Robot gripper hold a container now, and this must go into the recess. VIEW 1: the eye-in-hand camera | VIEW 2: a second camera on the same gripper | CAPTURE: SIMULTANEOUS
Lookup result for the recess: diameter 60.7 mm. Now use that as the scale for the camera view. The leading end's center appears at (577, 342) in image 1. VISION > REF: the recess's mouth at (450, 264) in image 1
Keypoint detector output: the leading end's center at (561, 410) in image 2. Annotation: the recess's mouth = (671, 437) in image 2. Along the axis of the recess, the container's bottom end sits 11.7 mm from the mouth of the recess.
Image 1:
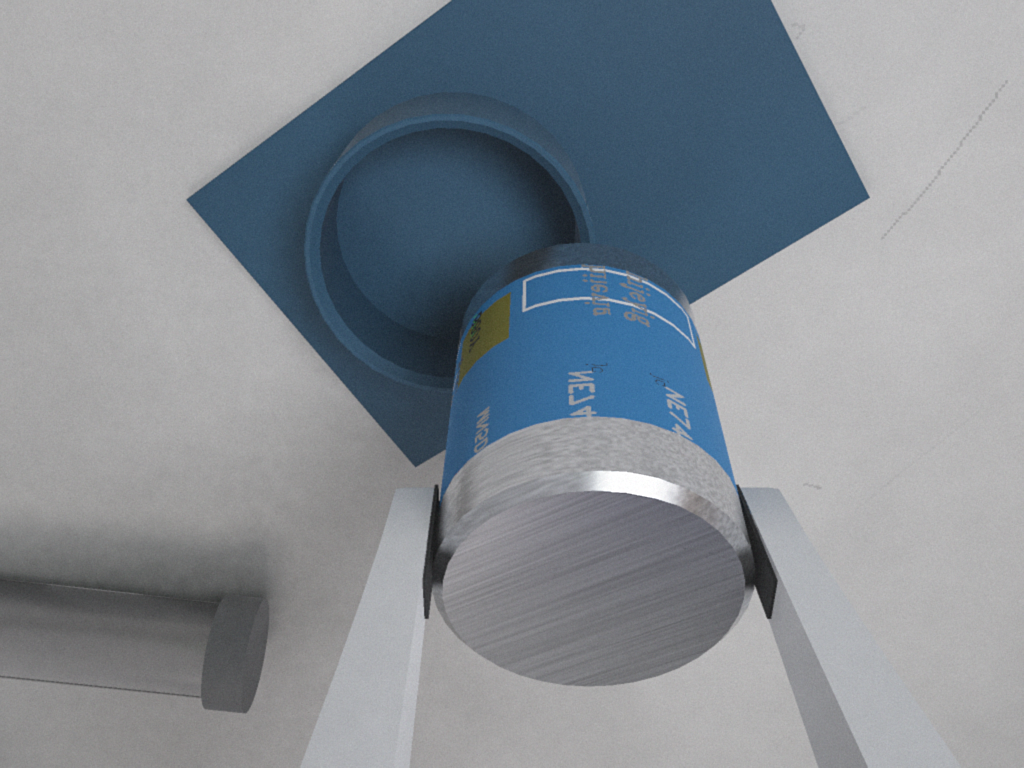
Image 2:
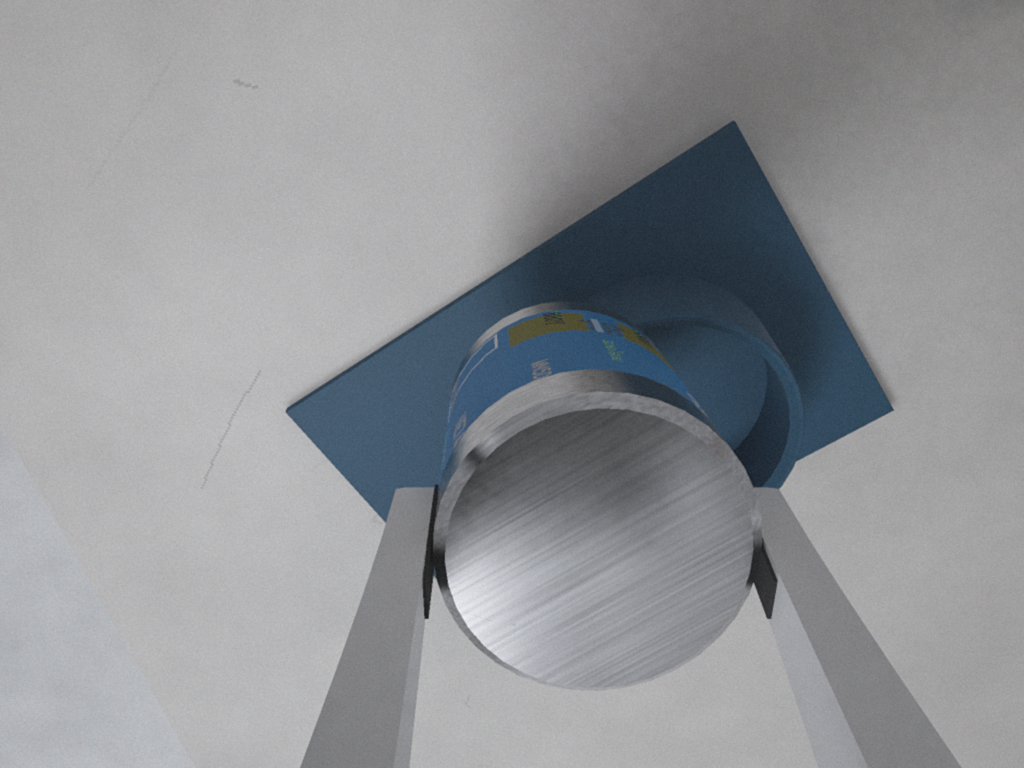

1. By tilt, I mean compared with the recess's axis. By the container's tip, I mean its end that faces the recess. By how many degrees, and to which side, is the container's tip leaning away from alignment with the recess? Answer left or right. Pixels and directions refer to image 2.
4 degrees, left

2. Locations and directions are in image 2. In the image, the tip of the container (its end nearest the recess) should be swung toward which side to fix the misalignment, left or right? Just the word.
right

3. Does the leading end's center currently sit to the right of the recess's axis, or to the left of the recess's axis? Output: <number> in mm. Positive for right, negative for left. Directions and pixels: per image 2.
-24.5

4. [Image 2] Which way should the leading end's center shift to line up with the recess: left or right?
Right

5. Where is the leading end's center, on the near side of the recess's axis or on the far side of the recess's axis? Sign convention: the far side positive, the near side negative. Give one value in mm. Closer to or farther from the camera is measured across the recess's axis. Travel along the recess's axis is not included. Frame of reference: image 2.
-20.8

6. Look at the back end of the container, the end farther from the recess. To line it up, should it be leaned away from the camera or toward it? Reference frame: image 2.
Away

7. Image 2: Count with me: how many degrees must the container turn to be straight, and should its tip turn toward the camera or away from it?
10 degrees, toward the camera.

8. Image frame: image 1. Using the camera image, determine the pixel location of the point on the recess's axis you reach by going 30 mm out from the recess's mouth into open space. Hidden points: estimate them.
(442, 315)

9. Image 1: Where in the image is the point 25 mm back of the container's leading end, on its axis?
(581, 412)

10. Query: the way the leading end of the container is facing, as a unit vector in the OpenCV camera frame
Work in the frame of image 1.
[0.03, -0.61, 0.79]

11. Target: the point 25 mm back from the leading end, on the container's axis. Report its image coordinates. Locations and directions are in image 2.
(571, 448)

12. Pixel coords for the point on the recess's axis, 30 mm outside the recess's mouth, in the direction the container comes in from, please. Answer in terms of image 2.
(692, 506)

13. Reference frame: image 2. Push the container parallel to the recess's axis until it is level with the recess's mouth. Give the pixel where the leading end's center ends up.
(559, 387)

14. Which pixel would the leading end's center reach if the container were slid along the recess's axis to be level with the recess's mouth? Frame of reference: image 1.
(573, 321)

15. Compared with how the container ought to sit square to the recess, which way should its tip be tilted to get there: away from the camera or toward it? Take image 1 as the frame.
Away from the camera

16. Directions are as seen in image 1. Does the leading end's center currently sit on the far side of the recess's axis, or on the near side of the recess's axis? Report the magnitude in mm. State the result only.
Far side, 14.8 mm

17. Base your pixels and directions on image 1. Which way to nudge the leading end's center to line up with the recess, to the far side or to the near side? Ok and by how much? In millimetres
Near side, 14.8 mm
